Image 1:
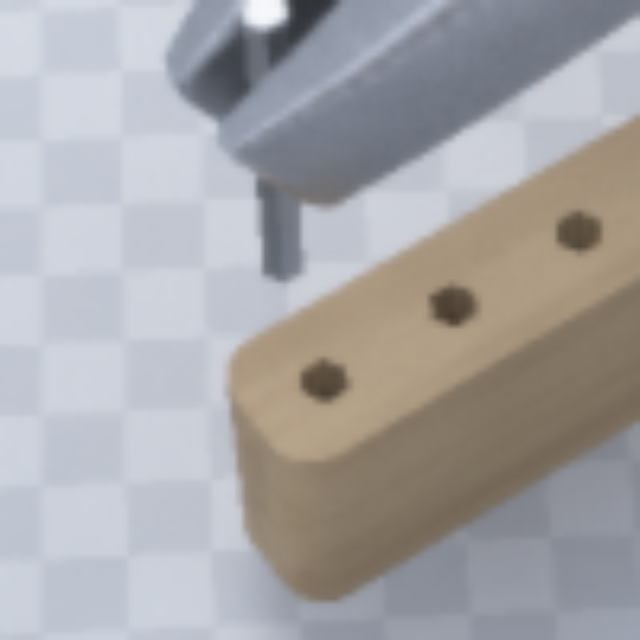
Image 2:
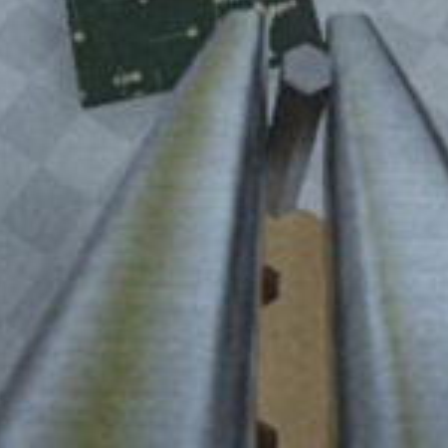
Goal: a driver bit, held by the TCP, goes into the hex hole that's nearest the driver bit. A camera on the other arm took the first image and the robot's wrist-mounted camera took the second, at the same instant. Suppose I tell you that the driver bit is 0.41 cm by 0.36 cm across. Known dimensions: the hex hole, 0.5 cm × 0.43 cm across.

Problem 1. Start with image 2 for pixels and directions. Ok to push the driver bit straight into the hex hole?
Not yet. Swing the driver bit's top 4.5° left and 3.6° away from the camera, pivoting on its bottom. Shift the driver bit 2 mm left and 2 mm towards the camera. Then push it straight in.
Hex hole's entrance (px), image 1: [324, 380]
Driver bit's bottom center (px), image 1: [283, 267]
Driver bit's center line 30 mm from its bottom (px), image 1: [265, 20]
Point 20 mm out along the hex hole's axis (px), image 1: [315, 253]
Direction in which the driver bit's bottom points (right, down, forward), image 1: [0.00, 0.47, 0.88]
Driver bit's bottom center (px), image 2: [276, 198]
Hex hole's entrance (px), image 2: [258, 285]
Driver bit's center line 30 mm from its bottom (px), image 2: [306, 72]
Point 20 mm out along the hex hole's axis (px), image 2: [255, 213]
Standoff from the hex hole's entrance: 18 mm
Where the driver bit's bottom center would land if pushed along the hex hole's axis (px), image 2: [277, 262]
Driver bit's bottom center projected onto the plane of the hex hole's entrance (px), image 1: [293, 379]
